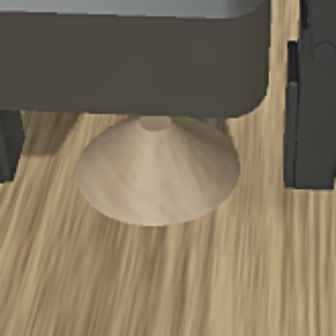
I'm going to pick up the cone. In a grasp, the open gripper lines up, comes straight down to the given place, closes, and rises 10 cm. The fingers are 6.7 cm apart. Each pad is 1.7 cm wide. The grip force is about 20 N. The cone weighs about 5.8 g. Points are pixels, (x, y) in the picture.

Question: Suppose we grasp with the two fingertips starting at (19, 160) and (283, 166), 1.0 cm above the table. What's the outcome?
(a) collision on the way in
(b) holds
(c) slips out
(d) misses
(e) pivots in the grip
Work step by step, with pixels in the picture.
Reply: Way in: clear.
The fingers overlap it by 0.6 cm from their tips.
They meet a corner or a slope.
That's too steep for friction to hold.
Answer: c
